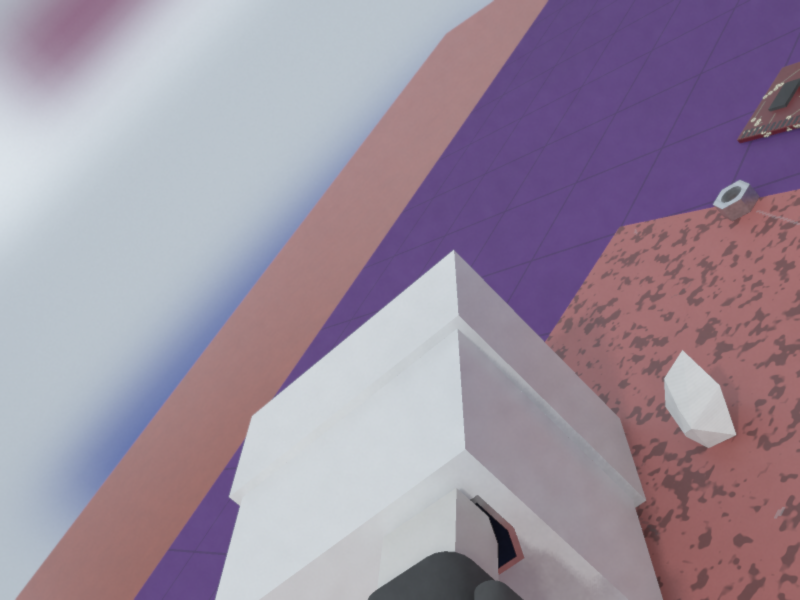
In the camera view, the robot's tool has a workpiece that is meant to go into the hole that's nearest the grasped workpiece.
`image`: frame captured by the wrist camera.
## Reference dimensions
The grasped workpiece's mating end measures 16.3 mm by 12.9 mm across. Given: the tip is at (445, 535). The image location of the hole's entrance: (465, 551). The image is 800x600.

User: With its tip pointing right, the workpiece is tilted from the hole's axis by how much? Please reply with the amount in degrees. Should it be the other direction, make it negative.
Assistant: 3
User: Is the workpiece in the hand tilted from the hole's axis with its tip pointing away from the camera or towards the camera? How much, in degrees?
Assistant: Towards, 1°
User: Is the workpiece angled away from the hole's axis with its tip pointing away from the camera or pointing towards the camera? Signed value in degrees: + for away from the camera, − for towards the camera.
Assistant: -1
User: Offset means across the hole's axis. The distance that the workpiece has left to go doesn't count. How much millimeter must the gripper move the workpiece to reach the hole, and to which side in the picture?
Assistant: 3 mm to the right
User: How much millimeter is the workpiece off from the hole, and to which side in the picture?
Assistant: 3 mm to the left
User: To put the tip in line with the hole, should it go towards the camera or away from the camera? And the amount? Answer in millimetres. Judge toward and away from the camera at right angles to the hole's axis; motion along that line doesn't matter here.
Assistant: Away, 4 mm
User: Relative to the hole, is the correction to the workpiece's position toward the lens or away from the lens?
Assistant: Away from the lens
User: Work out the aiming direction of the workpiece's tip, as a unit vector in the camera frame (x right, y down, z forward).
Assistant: [0.07, -0.46, 0.88]
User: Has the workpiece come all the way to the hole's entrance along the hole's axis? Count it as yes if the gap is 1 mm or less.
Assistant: Yes
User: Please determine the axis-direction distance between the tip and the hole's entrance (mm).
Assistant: 1 mm
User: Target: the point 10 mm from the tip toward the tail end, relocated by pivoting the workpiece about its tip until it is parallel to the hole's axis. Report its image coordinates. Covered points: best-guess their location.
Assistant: (446, 578)
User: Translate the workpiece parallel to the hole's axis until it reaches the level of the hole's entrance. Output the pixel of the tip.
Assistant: (445, 532)
